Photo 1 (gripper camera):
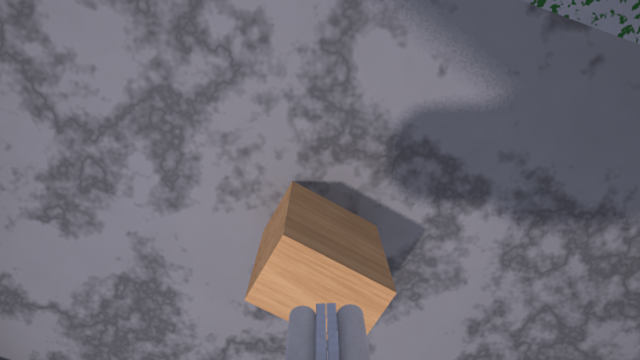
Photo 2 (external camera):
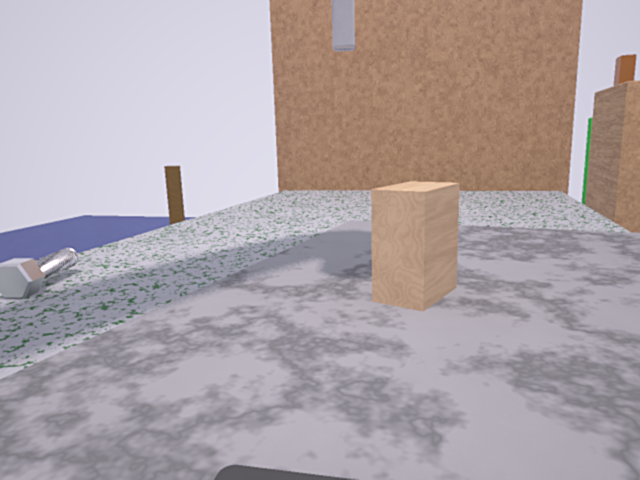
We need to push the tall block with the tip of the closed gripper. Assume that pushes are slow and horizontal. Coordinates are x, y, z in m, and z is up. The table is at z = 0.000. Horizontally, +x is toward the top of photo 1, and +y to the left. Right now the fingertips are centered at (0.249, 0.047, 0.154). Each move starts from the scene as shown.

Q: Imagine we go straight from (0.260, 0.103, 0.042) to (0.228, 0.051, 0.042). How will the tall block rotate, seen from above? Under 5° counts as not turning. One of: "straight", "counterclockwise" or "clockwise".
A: clockwise

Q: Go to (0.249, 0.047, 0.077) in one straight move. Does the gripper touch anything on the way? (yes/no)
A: no

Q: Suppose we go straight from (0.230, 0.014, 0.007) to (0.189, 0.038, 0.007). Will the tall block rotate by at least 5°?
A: Yes
